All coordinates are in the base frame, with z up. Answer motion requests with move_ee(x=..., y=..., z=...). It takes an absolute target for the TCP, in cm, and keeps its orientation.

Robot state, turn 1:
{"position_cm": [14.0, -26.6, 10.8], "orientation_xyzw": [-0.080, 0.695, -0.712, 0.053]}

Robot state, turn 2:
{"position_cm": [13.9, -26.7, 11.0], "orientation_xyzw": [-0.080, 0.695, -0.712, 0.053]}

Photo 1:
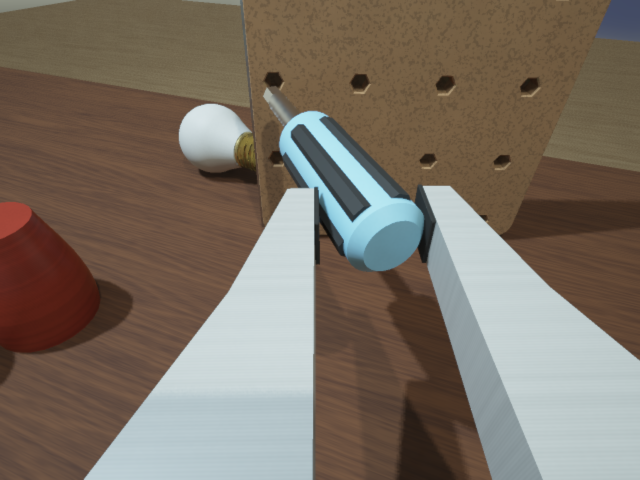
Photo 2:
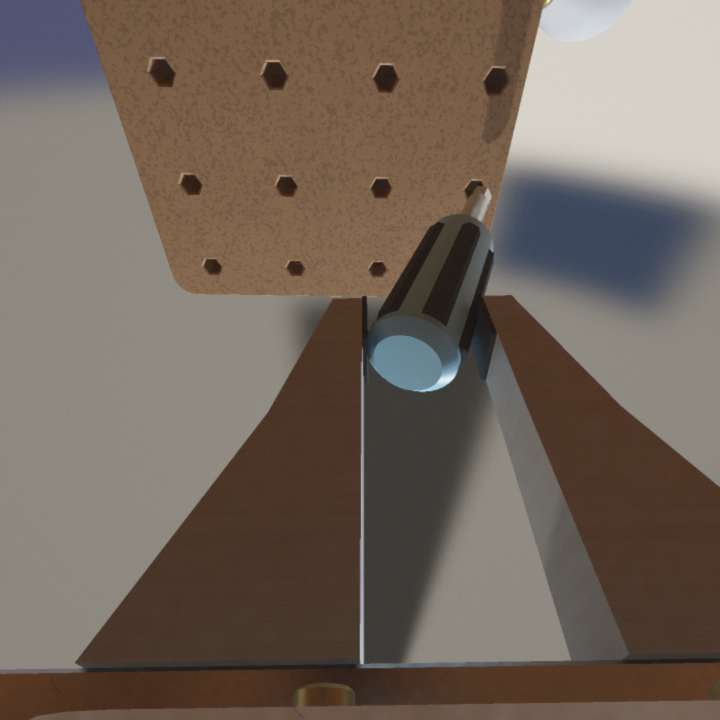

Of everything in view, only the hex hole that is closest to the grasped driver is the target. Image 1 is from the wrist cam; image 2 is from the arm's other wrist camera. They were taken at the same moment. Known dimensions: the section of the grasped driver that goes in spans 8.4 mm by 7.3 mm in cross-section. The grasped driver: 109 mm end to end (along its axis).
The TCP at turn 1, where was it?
[14.0, -26.6, 10.8]

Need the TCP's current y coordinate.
-26.7

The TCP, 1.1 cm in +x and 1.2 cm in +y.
move_ee(x=15.0, y=-25.5, z=11.0)
